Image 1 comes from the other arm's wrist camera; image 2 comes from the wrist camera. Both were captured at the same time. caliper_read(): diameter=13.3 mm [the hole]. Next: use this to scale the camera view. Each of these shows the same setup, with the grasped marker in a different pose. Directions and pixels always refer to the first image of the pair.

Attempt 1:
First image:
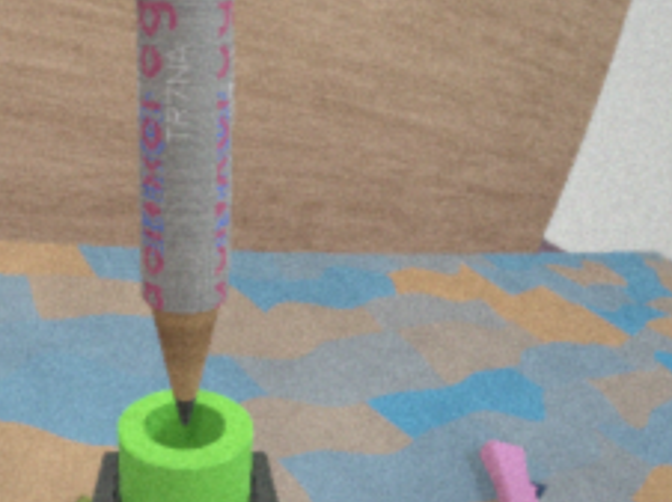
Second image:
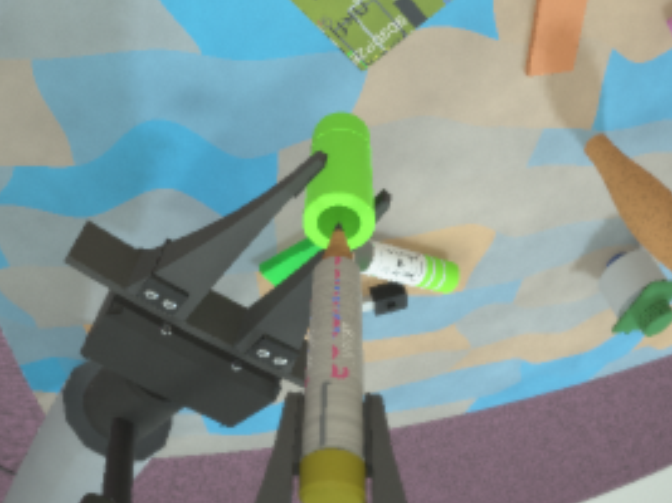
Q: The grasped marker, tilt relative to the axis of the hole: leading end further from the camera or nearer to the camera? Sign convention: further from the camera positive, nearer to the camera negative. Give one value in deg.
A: 0.0
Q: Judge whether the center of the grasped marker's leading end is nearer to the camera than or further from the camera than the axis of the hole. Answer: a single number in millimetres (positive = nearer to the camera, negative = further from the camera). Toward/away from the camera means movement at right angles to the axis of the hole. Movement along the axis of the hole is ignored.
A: 0

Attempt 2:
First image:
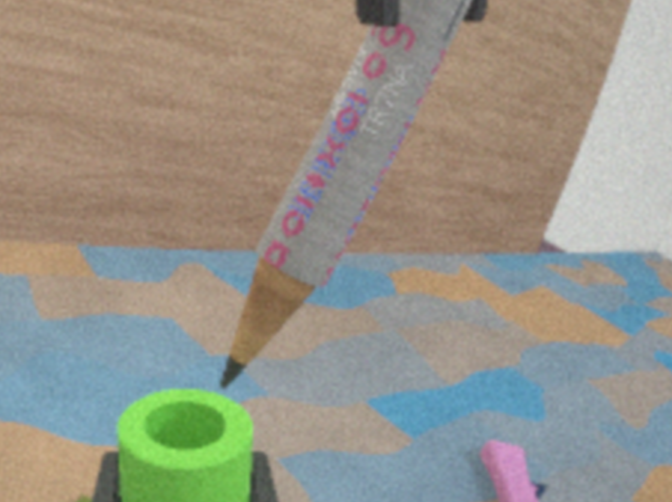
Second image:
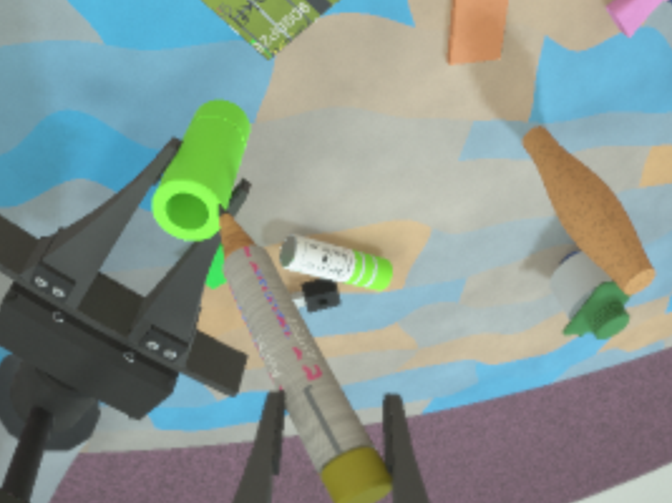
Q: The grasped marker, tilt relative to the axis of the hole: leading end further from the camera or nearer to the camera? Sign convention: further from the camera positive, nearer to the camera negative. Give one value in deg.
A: -8.9
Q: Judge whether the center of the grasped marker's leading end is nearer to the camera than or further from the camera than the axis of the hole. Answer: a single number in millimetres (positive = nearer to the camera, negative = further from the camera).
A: -9

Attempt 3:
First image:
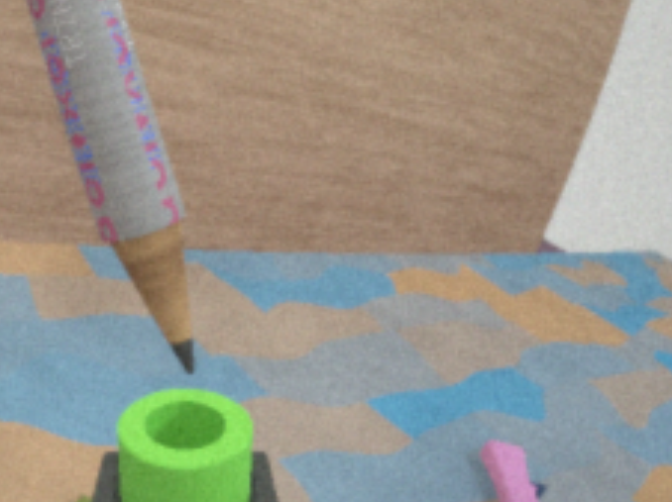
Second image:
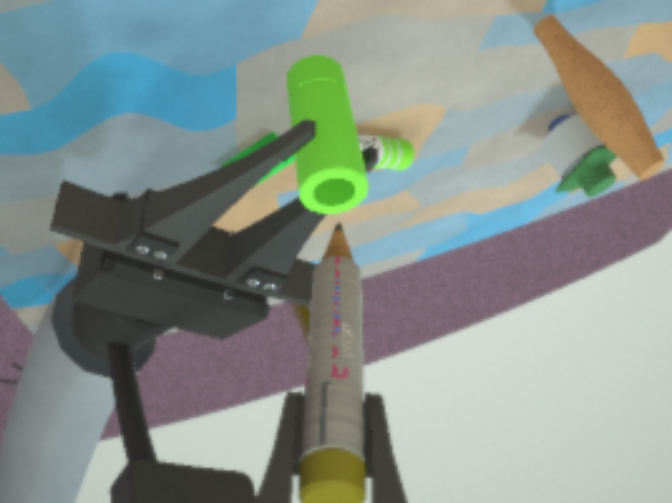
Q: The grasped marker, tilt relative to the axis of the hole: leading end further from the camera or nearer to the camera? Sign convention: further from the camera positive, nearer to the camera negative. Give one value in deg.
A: -9.4
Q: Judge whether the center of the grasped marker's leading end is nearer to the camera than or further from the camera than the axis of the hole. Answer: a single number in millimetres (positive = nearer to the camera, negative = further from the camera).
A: 1
